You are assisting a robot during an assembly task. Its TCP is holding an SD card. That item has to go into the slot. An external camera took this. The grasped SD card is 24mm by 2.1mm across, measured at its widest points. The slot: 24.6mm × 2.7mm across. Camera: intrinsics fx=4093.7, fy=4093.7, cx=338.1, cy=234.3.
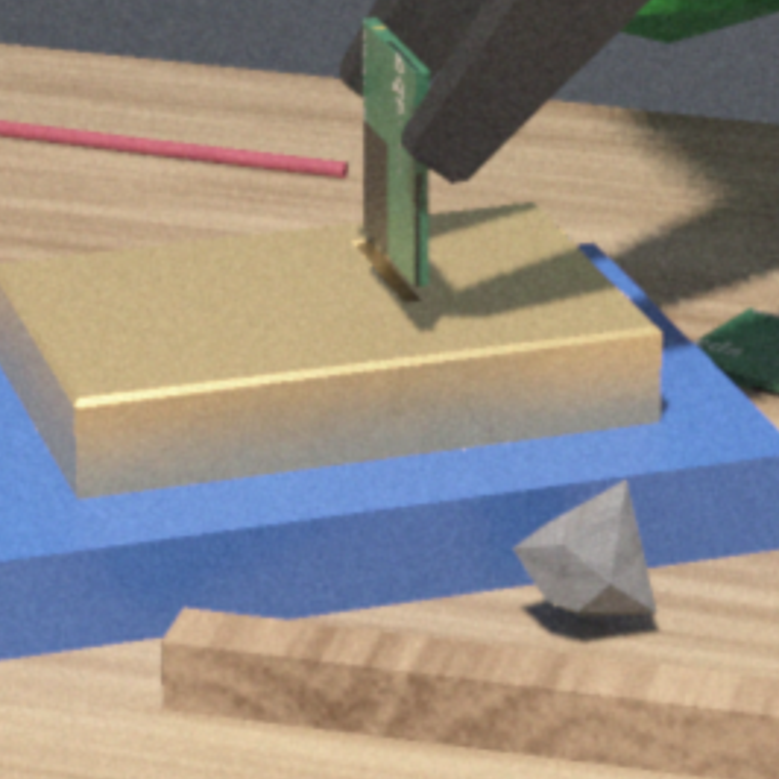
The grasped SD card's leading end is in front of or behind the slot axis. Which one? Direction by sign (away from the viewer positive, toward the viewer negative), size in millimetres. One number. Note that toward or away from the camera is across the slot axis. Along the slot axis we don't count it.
-15.7
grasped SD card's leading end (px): [395, 256]
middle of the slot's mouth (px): [388, 269]
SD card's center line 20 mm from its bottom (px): [395, 124]
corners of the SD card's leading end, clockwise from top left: [363, 227], [376, 226], [428, 286], [414, 288]
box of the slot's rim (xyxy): [354, 239, 423, 301]
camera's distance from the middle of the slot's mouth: 60.2 cm
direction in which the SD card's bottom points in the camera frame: [0.00, 0.93, 0.37]
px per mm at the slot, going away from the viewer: 2.6
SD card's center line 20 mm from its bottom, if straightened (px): [395, 124]
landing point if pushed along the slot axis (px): [395, 311]
